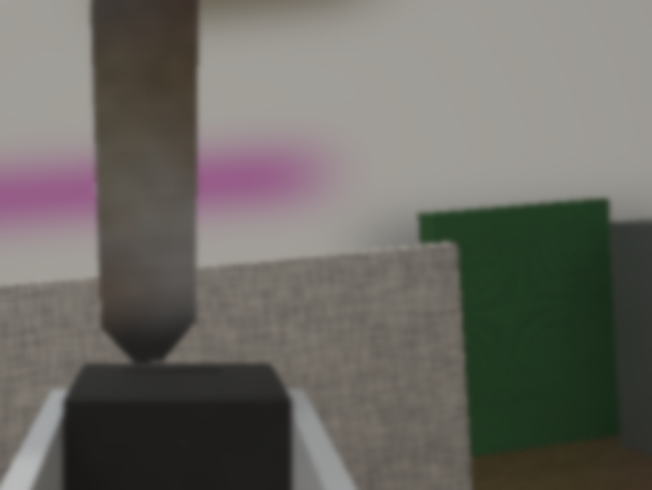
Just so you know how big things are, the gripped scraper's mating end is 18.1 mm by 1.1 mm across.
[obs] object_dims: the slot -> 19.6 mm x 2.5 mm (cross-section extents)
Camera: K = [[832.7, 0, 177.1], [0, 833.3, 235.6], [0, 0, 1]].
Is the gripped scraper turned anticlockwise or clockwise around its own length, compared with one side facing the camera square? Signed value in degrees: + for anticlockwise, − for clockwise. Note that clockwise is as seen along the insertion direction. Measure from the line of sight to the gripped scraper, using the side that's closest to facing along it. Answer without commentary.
7

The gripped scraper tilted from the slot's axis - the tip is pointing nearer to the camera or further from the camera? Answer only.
Further

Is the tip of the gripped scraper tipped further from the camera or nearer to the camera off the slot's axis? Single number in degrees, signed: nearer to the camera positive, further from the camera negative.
-17

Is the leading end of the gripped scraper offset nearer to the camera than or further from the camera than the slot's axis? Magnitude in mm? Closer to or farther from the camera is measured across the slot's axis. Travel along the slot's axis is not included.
Can't tell exactly from this view: probably between 13.0 mm nearer and 3.0 mm nearer. A closer look or another angle would help.

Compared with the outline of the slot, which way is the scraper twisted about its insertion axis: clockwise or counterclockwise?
It's twisted counterclockwise.

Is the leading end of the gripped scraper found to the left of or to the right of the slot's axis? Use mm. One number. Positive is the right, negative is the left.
-4.3

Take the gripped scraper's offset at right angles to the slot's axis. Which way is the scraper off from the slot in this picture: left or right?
left

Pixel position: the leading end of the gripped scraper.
[148, 361]

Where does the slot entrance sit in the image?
[170, 370]

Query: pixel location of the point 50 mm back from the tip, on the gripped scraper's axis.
[145, 101]

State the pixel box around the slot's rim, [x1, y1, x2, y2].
[120, 369, 220, 372]

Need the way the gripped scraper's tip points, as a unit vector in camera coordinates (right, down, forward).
[0.00, 0.94, 0.33]

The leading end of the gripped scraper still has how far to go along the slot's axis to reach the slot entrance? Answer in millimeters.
2.7 mm

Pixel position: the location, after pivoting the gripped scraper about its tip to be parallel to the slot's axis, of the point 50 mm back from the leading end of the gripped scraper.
[148, 99]

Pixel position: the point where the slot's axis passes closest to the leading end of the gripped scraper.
[170, 357]

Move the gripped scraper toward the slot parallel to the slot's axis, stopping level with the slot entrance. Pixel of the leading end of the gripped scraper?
[148, 375]
